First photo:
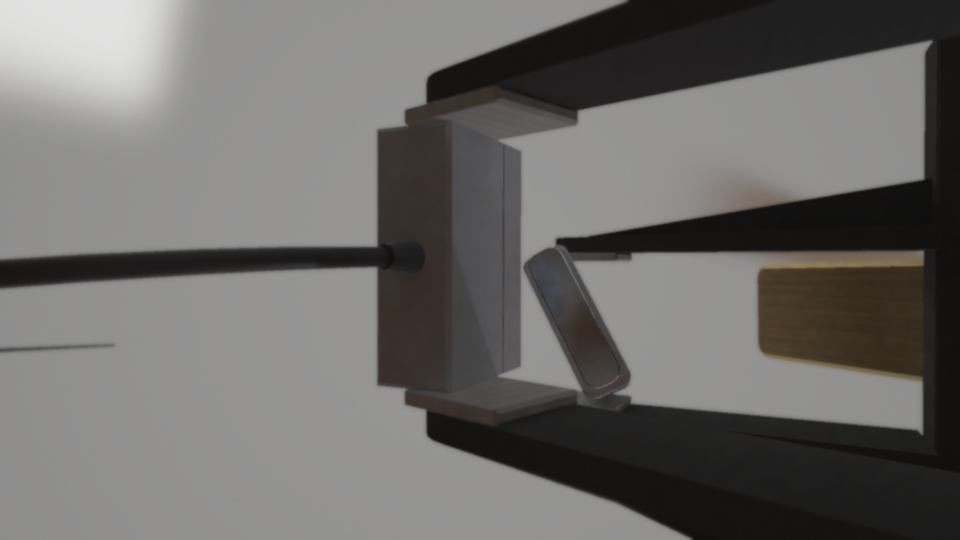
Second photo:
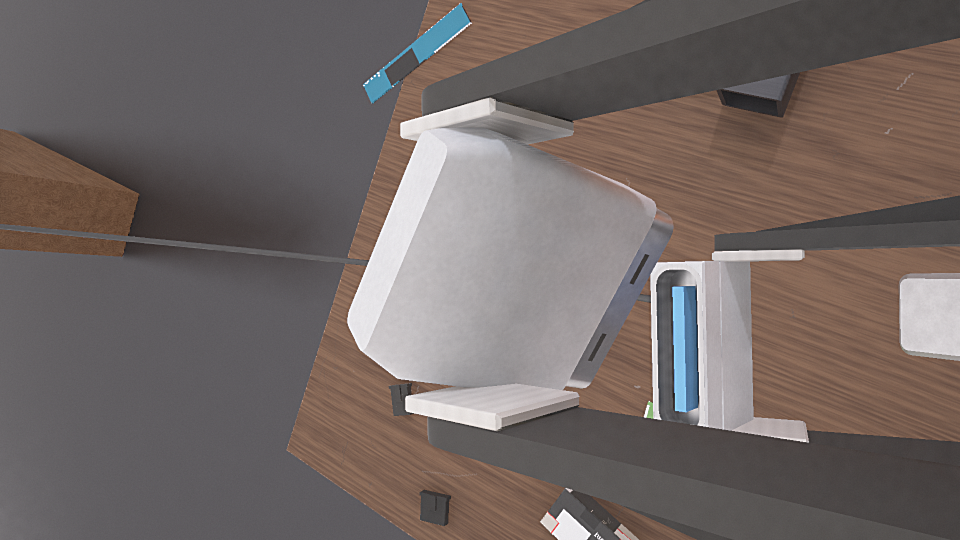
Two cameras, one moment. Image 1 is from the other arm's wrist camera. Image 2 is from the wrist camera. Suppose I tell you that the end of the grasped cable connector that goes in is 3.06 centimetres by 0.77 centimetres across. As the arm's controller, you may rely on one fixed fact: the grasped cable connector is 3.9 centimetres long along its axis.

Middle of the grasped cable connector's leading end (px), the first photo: (572, 314)
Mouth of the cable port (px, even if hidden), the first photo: (489, 259)
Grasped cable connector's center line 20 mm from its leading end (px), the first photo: (579, 327)
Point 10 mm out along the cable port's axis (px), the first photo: (513, 259)
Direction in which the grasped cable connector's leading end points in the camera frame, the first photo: [-0.22, -0.21, -0.95]
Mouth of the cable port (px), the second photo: (677, 349)
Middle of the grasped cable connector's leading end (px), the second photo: (615, 300)
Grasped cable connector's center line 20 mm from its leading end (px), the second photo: (514, 273)
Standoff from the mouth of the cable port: 29.9 mm
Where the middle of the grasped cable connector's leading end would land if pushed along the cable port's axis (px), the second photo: (699, 293)
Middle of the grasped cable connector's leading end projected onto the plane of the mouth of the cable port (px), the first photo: (516, 327)

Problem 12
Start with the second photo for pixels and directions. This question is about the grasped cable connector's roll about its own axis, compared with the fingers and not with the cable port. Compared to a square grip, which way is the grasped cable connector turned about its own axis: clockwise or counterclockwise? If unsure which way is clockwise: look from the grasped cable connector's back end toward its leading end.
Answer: Clockwise

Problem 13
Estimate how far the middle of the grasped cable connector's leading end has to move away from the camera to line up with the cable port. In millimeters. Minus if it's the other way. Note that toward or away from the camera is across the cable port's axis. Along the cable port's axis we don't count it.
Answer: 6.6

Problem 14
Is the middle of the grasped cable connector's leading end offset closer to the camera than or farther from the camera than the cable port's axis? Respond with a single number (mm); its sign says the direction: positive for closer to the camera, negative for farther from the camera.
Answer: 6.6

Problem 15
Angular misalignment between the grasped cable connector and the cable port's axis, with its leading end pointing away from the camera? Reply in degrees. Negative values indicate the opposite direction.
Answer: -10.0

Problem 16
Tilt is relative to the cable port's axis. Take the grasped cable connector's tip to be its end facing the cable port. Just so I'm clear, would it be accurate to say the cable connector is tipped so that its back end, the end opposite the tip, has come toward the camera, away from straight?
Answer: No

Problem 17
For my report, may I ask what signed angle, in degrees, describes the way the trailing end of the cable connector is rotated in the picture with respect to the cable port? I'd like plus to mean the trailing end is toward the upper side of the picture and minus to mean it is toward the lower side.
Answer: +14.9°

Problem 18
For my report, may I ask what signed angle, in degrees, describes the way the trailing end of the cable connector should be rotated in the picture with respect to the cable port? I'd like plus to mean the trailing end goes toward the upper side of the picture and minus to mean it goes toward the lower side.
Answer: -14.9°

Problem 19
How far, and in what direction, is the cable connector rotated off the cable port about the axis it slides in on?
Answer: 28.9 degrees clockwise

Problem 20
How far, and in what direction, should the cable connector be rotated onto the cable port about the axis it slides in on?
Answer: 28.9 degrees counterclockwise

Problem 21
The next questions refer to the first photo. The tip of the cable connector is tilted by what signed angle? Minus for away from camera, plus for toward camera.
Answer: +13.9°

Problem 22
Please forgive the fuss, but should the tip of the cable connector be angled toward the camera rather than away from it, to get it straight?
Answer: No
